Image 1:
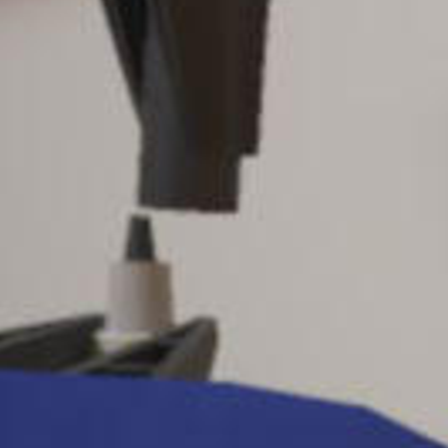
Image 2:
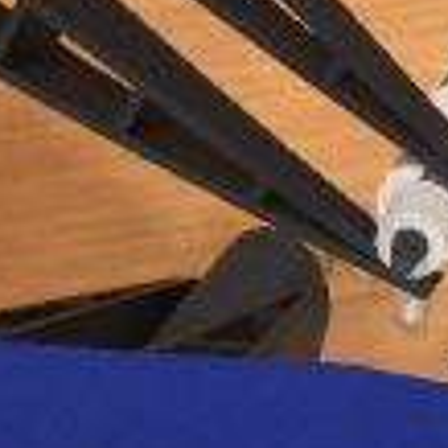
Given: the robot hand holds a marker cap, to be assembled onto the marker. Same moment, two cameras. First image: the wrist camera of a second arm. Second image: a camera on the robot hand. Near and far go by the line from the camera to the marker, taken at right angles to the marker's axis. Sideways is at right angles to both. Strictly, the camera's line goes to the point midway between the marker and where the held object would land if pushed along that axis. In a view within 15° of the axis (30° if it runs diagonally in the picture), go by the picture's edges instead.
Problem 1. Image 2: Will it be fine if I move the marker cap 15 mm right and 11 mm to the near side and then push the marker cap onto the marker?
Not yet. Tilt the marker cap's back end 3° right and 3° to the near side, pivoting on its leading end. Then make that move, and guide it straight on.
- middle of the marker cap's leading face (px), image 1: [187, 210]
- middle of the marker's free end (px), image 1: [140, 214]
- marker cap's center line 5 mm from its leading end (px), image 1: [189, 175]
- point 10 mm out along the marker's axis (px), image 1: [141, 150]
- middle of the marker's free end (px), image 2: [401, 266]
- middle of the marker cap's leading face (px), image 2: [274, 275]
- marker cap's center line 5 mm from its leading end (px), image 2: [262, 291]
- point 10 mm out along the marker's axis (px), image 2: [387, 298]
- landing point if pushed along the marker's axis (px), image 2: [275, 273]
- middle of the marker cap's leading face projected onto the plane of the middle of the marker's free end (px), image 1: [187, 214]
